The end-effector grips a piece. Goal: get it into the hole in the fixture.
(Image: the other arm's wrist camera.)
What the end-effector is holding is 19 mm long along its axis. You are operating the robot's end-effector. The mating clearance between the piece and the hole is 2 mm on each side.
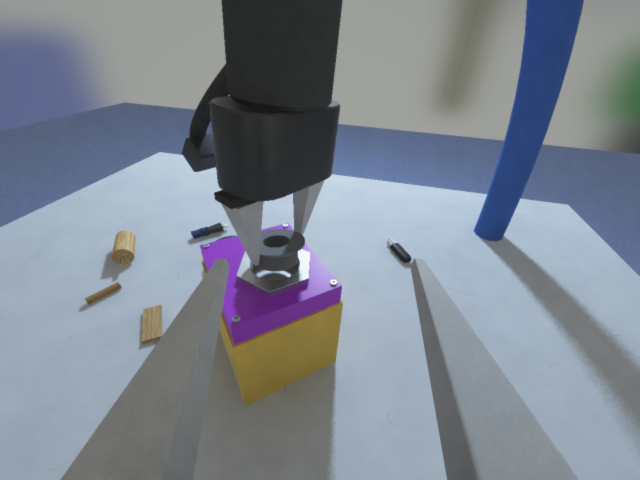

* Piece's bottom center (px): (278, 260)
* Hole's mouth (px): (275, 263)
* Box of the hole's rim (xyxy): [252, 249, 297, 278]
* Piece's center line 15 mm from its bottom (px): (276, 245)
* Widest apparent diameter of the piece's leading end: 41 px
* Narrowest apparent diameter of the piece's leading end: 21 px
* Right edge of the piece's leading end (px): (298, 258)
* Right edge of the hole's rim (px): (297, 261)
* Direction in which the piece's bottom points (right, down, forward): [0.00, 0.89, 0.46]
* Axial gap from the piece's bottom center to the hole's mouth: 3 mm
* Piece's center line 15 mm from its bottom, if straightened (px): (277, 246)
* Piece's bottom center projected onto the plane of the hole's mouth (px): (278, 262)
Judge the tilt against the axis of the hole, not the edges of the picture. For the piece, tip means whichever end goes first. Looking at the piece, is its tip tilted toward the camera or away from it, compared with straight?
toward
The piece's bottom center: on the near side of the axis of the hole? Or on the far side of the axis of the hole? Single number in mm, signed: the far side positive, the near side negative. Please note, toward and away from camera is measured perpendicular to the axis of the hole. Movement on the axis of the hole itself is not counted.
+1
